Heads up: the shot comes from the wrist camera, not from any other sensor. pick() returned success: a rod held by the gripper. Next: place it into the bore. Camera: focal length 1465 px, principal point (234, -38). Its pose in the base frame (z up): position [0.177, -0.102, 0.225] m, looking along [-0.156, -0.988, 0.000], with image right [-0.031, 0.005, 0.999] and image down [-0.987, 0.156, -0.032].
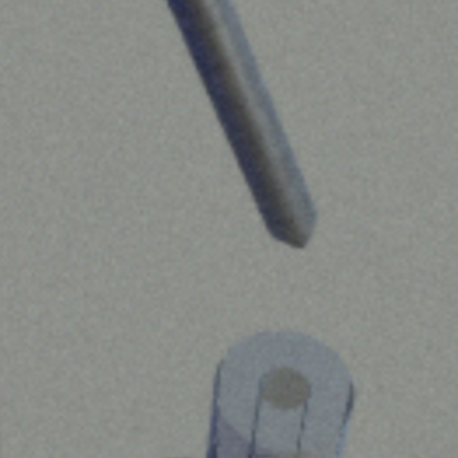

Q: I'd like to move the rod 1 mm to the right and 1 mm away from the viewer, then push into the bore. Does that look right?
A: Not yet. That move goes the wrong way. Tilt the rod's back end 21.9 deg to the right, pivoting on its tip. Move the rod 1 mm to the right and 1 mm toward the viewer. Then push it straight in.
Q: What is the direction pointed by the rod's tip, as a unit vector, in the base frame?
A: [-0.85, -0.44, 0.28]
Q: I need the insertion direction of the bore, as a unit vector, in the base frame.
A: [-0.86, -0.51, -0.09]
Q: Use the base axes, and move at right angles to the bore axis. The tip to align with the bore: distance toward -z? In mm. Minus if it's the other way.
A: -1
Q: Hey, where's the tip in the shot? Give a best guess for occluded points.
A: (300, 241)
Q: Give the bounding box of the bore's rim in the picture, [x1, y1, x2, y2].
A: [258, 366, 309, 410]
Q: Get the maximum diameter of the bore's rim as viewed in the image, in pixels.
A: 51
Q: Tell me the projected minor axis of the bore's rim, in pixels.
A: 43
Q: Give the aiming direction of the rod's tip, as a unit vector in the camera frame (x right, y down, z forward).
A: [0.30, 0.77, 0.57]
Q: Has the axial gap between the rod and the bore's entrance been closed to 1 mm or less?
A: no
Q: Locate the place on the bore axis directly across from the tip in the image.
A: (306, 248)
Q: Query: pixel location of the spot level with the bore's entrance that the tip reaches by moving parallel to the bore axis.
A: (279, 381)
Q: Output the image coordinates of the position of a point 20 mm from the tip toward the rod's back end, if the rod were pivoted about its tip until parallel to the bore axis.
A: (319, 119)
